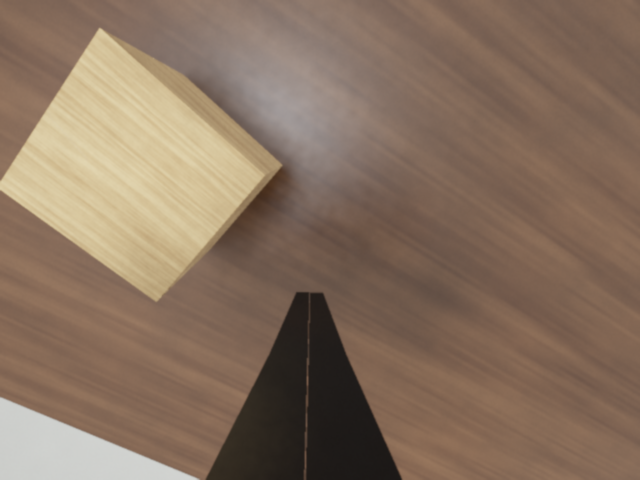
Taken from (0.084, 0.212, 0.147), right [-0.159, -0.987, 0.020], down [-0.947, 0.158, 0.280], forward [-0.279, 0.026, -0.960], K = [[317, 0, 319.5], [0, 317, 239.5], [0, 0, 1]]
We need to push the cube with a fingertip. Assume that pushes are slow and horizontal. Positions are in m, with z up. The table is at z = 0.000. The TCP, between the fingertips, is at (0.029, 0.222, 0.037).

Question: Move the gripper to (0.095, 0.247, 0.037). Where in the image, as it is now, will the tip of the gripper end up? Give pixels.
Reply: (201, 130)

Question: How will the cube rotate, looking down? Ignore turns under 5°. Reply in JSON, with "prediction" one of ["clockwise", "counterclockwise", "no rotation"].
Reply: {"prediction": "counterclockwise"}

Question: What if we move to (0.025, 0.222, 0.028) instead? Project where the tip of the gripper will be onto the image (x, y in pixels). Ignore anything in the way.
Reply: (311, 297)

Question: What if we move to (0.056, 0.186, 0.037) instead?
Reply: (396, 216)

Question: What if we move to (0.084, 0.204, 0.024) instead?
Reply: (332, 144)
